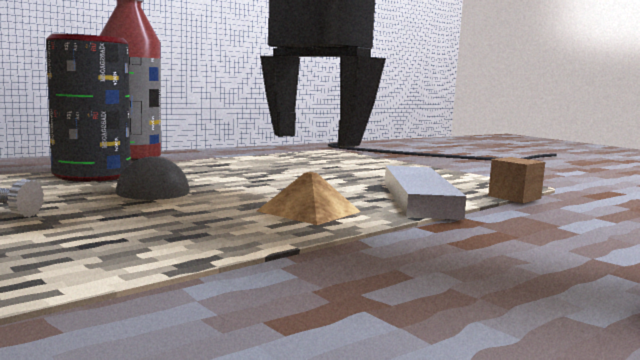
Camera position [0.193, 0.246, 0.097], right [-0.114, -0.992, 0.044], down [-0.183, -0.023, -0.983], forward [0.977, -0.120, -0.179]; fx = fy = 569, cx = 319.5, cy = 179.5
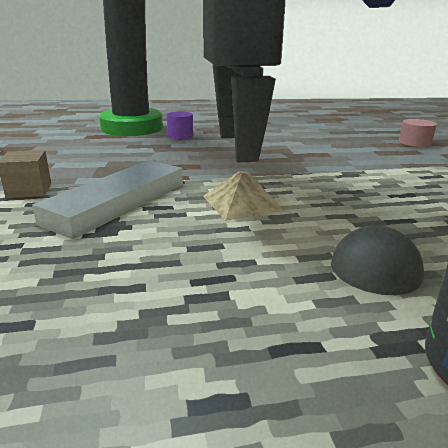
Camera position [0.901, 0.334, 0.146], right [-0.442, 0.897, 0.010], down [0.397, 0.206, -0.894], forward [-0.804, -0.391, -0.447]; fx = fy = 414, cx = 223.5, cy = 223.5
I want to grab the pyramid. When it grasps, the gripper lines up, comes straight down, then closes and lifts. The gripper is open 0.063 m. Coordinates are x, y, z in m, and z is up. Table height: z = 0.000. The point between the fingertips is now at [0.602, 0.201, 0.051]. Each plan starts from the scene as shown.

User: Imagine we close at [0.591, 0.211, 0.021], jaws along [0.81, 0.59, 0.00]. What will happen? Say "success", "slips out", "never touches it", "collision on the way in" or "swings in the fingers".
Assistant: slips out

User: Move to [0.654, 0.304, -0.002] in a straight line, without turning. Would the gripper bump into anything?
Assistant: Yes.
